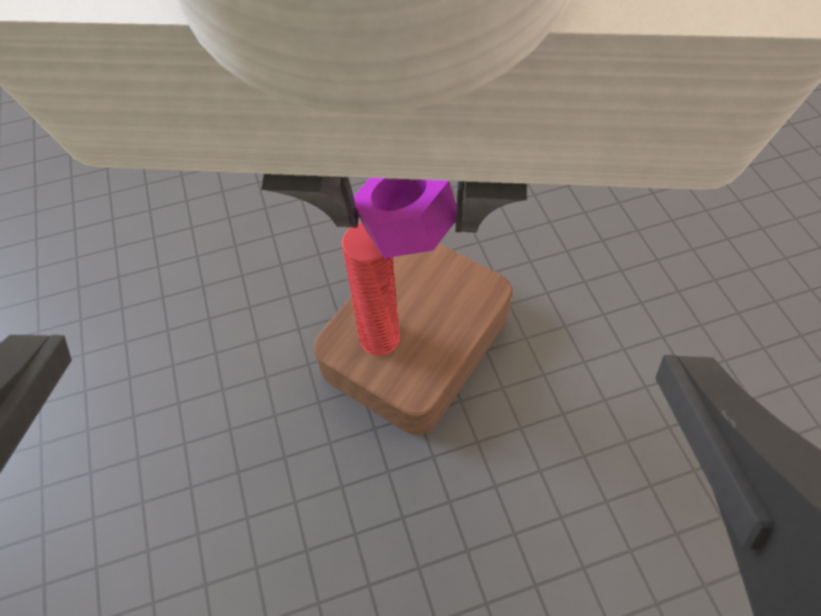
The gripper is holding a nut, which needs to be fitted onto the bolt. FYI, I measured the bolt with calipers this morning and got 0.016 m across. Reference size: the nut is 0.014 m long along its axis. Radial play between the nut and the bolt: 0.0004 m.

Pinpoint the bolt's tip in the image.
[366, 240]
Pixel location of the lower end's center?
[412, 224]
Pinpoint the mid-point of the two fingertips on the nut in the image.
[406, 224]
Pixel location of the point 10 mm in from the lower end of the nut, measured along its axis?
[402, 199]
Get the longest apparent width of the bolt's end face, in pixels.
47 px
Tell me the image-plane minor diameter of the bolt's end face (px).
37 px
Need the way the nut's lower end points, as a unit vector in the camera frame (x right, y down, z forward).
[0.31, 0.63, 0.71]
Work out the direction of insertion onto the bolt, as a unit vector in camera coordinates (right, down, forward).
[0.03, 0.54, 0.84]
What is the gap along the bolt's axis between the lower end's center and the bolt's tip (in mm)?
6.8 mm
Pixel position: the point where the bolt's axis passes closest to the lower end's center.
[364, 226]
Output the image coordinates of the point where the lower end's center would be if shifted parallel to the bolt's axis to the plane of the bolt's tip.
[413, 238]
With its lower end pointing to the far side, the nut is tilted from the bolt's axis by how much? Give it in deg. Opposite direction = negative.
-10
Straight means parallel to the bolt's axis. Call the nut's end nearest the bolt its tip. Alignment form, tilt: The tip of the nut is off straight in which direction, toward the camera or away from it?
The tip is off straight by 10° toward the camera.
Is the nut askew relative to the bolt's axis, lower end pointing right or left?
Right
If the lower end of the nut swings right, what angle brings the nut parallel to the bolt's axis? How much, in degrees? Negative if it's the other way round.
-15
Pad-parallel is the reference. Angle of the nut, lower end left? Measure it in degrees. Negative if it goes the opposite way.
-17
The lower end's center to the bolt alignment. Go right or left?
Left
